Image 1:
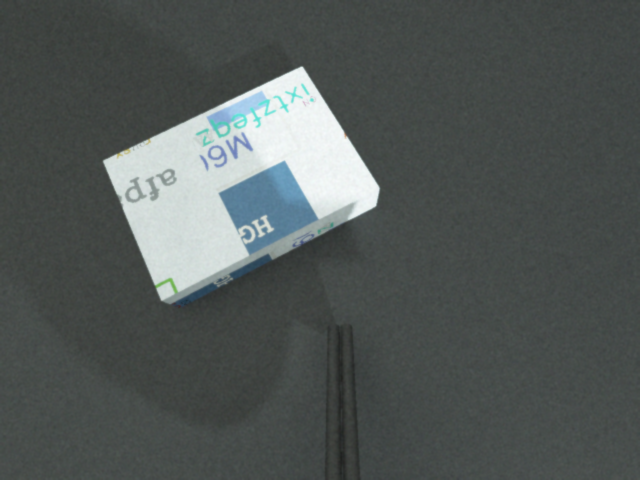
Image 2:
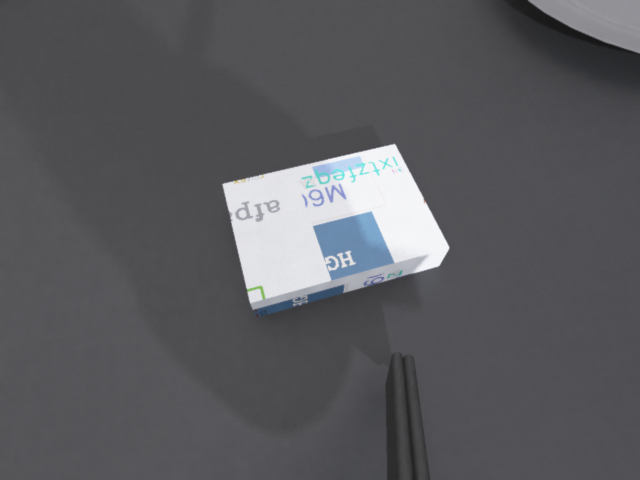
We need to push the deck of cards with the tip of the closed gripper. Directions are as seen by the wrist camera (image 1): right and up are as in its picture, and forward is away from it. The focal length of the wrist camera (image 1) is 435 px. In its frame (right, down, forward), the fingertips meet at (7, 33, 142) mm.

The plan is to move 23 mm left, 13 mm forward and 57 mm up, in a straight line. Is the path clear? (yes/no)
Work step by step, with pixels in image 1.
Path of the gripper's tip: (340, 340) to (273, 171)
Height above the table: 11 mm to 17 mm
After 37 mm, a finger hits the deck of cards at (289, 234).
Answer: no

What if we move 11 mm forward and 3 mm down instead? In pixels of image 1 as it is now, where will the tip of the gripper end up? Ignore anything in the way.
(338, 342)

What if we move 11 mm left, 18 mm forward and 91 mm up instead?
(307, 81)
